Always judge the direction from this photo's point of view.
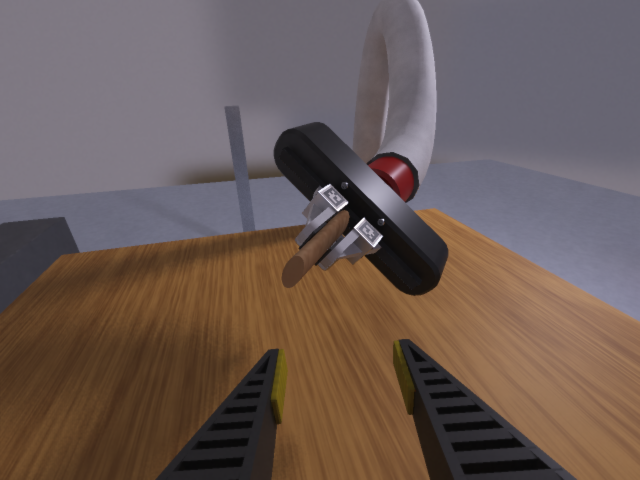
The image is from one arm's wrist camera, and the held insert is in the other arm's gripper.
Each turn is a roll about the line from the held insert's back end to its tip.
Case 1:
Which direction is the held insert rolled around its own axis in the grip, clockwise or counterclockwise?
Counterclockwise
